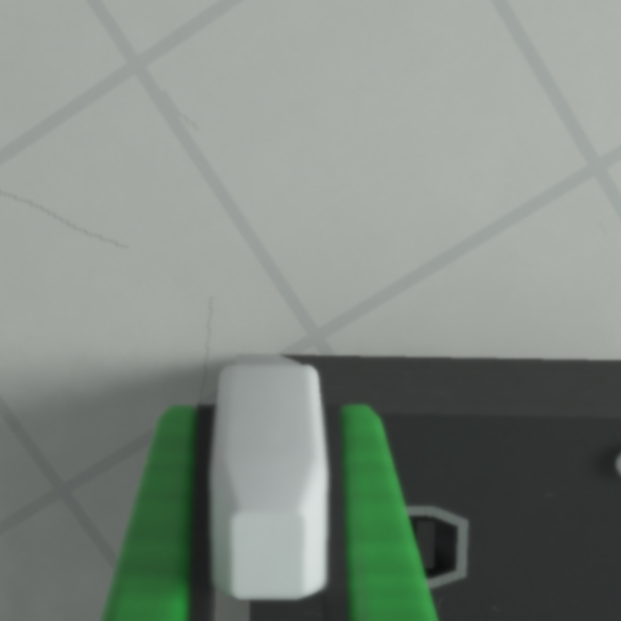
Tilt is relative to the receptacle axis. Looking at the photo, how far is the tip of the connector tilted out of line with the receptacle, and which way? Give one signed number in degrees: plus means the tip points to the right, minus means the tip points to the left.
-5°
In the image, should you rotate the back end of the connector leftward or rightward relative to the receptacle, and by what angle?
Leftward, 5°
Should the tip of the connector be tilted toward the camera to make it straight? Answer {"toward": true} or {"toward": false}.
{"toward": false}
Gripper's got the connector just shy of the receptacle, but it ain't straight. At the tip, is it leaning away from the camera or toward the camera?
Toward
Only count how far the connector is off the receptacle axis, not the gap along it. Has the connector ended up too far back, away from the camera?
No
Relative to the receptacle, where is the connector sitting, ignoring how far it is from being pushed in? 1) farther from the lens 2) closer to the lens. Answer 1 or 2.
2
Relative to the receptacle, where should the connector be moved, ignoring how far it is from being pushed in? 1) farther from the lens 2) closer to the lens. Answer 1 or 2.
1
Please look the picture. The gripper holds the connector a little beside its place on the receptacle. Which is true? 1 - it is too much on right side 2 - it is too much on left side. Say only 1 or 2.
2
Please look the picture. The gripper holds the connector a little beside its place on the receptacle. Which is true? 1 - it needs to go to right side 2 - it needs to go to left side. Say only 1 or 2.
1
